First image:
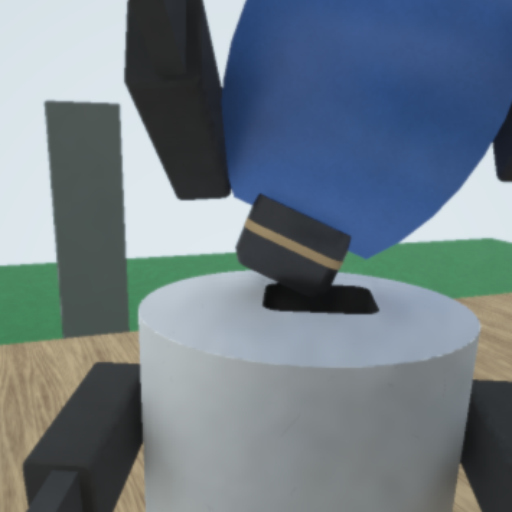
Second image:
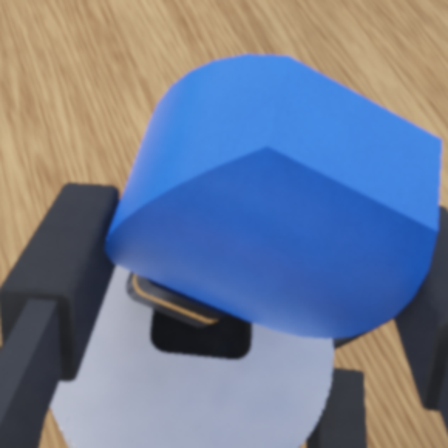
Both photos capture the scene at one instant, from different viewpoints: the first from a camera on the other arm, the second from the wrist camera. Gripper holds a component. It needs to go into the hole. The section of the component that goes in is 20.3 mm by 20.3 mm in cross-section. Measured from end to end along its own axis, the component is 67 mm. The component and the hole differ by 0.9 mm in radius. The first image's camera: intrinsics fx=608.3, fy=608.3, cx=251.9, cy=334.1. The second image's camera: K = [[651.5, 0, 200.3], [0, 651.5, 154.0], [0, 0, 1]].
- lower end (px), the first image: (283, 270)
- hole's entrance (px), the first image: (318, 297)
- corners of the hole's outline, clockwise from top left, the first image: (266, 282), (368, 286), (382, 315), (260, 310)
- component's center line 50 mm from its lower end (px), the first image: (397, 19)
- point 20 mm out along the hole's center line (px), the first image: (325, 195)
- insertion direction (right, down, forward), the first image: [-0.02, 0.95, 0.32]
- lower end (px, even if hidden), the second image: (173, 273)
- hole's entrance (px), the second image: (203, 306)
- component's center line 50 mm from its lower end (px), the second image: (296, 188)
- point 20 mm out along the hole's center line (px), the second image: (211, 268)
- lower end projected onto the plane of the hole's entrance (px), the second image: (172, 280)
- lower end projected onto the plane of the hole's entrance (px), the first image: (282, 289)
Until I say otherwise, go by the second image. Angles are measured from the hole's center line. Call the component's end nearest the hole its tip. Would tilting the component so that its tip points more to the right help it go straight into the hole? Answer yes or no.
yes
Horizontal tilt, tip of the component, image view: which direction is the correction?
Right
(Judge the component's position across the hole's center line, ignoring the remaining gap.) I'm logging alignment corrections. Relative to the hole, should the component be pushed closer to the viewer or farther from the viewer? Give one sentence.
It should be pushed closer to the viewer.
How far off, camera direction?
5 mm too far from the camera.
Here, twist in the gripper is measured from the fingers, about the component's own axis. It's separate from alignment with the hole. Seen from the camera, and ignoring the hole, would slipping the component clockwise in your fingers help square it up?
No
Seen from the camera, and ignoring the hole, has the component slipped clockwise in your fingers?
Yes
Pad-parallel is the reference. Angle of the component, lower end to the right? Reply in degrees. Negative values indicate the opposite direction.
-26
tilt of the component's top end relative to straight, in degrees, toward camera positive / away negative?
+4°
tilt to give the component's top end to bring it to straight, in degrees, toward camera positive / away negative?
-4°
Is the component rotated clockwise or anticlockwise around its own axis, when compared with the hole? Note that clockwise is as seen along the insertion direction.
clockwise
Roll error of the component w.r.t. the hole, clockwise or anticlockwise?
clockwise
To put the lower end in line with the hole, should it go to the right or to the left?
right
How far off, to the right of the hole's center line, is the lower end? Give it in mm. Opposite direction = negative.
-8
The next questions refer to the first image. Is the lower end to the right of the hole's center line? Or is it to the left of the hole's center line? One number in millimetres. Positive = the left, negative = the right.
+7
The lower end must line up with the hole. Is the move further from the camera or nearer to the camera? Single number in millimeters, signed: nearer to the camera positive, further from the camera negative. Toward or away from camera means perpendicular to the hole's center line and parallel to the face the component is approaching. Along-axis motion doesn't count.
+5
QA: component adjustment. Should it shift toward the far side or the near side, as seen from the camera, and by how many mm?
Near side, 5 mm
